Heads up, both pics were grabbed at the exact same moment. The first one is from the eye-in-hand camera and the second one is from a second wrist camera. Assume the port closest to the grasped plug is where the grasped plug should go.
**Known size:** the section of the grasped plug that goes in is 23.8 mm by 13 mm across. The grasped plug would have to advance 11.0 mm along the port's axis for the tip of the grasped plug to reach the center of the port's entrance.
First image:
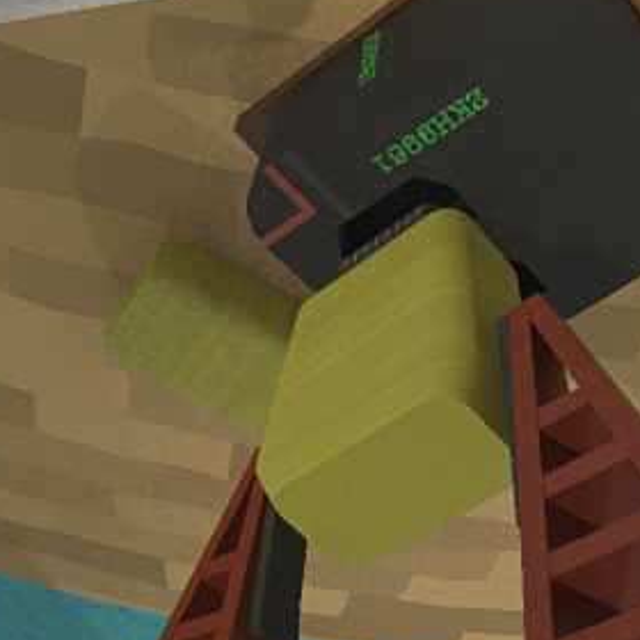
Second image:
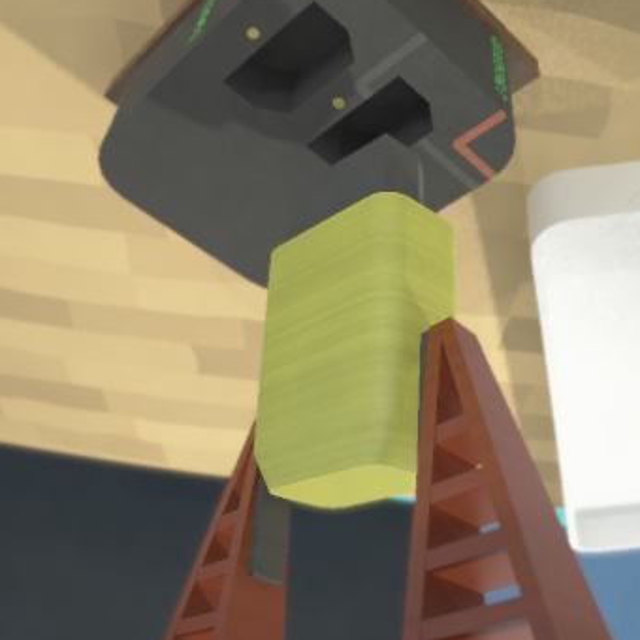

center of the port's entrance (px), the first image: [399, 228]
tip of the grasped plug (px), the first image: [408, 261]
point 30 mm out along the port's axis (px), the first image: [394, 350]
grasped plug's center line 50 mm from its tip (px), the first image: [396, 460]
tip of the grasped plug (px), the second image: [363, 178]
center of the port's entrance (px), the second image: [375, 133]
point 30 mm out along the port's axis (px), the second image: [364, 252]
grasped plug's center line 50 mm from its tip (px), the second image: [352, 456]
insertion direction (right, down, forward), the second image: [0.02, -0.76, 0.65]
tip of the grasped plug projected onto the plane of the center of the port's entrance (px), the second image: [367, 139]
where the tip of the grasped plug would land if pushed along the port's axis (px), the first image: [409, 221]
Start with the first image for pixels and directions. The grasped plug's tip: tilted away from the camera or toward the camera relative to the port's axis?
away
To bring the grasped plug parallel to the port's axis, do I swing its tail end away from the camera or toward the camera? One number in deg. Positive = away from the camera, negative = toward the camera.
12
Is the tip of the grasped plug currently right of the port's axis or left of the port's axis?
right
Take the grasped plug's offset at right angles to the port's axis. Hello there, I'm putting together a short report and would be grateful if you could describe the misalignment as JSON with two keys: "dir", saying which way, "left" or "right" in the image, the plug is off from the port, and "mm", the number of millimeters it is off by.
{"dir": "right", "mm": 2}
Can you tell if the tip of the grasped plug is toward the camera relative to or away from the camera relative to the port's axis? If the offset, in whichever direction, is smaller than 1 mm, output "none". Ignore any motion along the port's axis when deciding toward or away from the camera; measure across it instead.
toward
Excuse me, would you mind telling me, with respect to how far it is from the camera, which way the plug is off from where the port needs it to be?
Too near the camera
